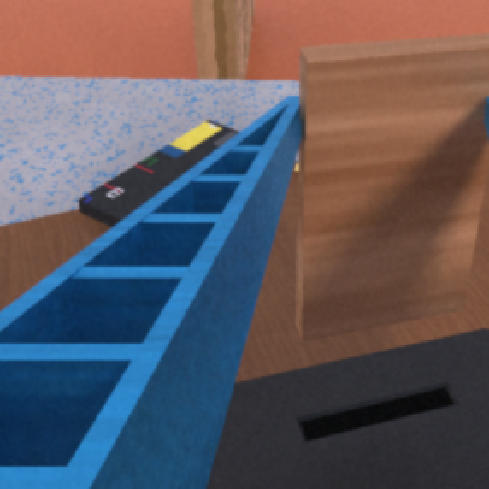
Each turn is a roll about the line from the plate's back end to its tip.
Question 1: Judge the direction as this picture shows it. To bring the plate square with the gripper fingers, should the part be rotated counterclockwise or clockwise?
Clockwise
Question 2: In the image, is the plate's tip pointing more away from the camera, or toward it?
Away
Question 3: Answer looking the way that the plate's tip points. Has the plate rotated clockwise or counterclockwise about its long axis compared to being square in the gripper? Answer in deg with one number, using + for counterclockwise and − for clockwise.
19
